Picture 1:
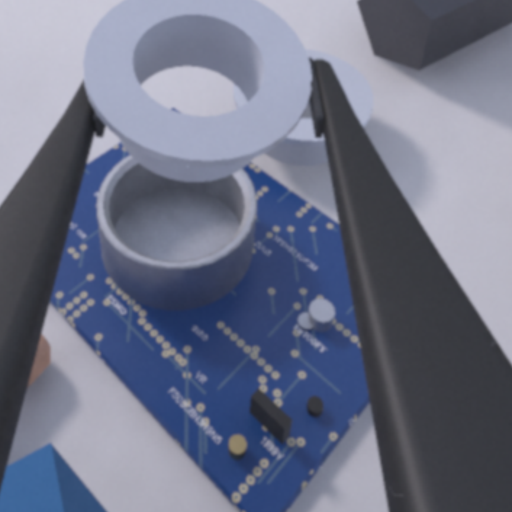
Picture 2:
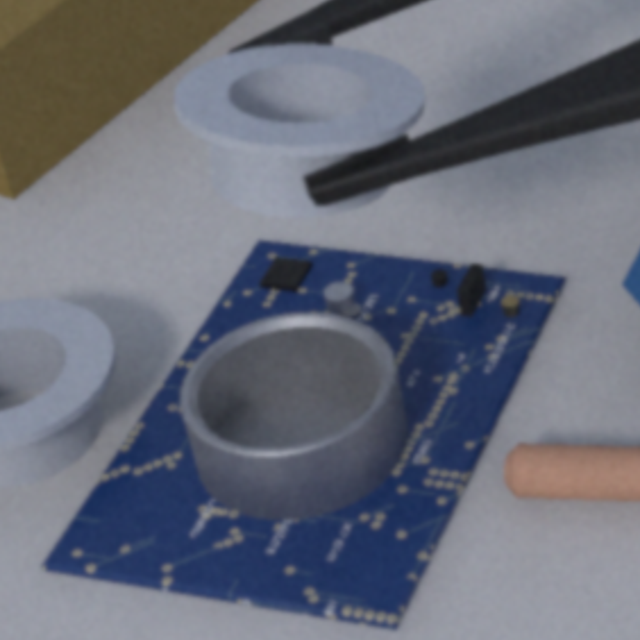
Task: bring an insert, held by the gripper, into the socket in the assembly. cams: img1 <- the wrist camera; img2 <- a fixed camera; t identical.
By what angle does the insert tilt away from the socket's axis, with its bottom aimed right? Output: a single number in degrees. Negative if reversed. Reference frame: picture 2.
-9
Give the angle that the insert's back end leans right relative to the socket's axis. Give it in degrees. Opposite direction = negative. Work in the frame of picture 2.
+9
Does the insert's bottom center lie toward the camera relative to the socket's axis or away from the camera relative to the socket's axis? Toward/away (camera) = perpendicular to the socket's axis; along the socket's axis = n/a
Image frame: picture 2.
away
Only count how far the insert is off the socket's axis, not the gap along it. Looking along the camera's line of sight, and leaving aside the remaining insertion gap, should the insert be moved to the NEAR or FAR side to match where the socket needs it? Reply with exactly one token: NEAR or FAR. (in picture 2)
NEAR
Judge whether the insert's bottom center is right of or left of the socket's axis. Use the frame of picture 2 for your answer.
right
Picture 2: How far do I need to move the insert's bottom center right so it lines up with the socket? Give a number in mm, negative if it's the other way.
-10.3
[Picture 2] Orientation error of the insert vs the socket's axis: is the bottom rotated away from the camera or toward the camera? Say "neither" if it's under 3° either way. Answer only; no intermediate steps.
toward
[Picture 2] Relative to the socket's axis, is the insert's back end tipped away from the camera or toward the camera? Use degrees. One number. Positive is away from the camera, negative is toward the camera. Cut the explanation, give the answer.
+8
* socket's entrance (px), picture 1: (177, 198)
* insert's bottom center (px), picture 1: (191, 113)
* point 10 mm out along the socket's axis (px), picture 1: (176, 170)
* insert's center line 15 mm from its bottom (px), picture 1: (198, 65)
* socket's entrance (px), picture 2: (287, 380)
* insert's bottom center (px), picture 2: (302, 176)
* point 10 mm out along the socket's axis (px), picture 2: (278, 338)
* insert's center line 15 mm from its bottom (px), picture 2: (300, 98)
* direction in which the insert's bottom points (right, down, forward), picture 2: [-0.05, 0.88, 0.48]
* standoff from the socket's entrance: 39.2 mm
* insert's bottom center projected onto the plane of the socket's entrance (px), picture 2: (338, 347)
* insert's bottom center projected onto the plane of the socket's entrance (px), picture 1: (190, 237)
